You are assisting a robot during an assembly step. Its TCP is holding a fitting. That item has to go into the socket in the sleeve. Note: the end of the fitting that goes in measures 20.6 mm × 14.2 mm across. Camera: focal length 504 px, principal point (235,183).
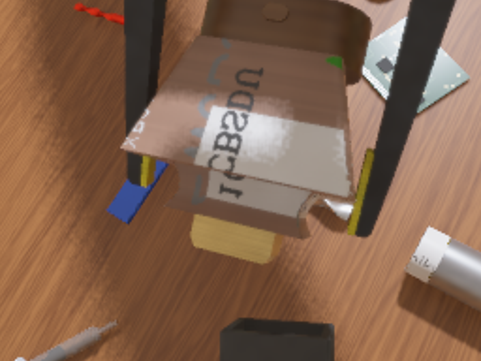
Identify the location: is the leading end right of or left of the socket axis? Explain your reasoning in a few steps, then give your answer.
Leading end at (234,253), socket at (279,326)
Gap along the axis ≈ 17.3 mm
Pushed straight in, it lands at (232,322)
Its miss has a component of 47.1 px left
Scale that way ≈ 4.03 px/mm
Offset = 47.1 / 4.03 = 11.7 mm
Answer: Left
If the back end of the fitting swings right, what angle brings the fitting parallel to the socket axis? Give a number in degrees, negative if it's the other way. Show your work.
Leading end at (234,253)
50 mm back along its center line: (277,63)
If it were straight, that would be at (238,62)
The difference has a component of 38.7 px right
At about 3.83 px/mm, that's 38.7 / 3.83 = 10.1 mm
Its back end leans asin(10.1 / 50) = 12° that way, so its leading end points left
Answer: -12
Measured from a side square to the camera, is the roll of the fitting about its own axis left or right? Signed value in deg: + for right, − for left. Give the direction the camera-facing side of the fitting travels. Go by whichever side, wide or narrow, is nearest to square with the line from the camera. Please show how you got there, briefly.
Across its leading end, its midline runs from (201,245) to (268,262)
Square to the camera, that would run from (199,245) to (268,261)
So it's rolled about 13° left
Answer: -13
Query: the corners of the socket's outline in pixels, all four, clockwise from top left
(230,329), (244,318), (325,324), (320,336)
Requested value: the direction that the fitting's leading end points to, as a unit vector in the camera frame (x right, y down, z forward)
[-0.22, 0.98, -0.02]
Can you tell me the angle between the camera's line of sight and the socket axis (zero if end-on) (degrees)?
79 deg
